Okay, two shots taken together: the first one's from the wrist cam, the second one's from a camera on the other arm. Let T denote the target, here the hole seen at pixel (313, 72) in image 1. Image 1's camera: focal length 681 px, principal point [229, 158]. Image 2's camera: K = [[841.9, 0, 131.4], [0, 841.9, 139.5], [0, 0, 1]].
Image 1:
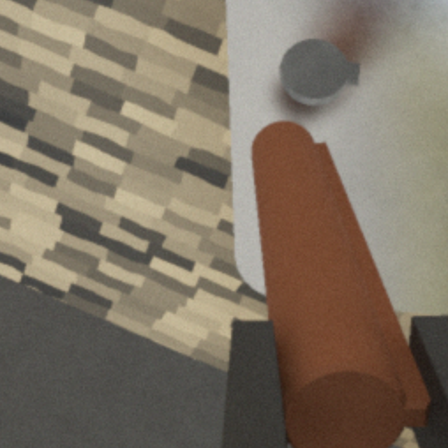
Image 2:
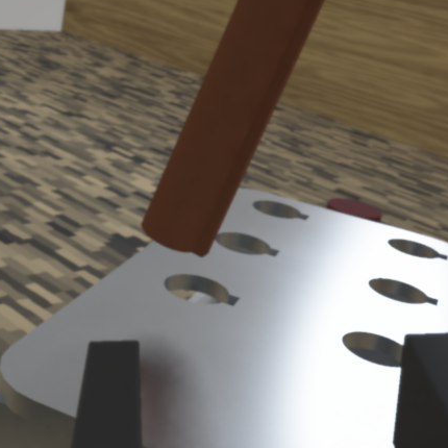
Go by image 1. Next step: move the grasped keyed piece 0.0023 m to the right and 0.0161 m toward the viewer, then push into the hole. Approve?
No. Swing the grasped keyed piece's tail end 10 degrees to the left and 7 degrees away from the viewer, pivoting on its tip. Then make that move, and guide it straight in.
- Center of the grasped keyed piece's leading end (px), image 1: [282, 150]
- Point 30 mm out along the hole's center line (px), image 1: [302, 114]
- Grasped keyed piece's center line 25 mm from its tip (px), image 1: [291, 189]
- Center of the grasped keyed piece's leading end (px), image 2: [168, 237]
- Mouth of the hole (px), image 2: [196, 288]
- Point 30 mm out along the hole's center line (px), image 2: [215, 190]
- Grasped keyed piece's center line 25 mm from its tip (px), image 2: [205, 154]
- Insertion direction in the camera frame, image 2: [-0.16, 0.95, 0.25]
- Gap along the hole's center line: 0.0184 m
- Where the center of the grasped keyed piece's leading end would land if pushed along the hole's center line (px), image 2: [157, 299]
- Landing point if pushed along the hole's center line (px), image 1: [291, 122]
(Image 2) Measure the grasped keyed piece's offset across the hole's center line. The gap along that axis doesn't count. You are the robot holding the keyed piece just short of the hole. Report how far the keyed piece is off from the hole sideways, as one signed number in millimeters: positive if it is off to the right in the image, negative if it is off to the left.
-10.1 mm
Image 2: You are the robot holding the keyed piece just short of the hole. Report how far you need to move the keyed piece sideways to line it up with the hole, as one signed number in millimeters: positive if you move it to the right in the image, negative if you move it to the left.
+10.1 mm
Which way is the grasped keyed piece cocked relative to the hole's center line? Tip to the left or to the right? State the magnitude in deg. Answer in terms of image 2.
Left, 13 degrees
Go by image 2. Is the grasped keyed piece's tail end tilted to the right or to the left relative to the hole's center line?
Right
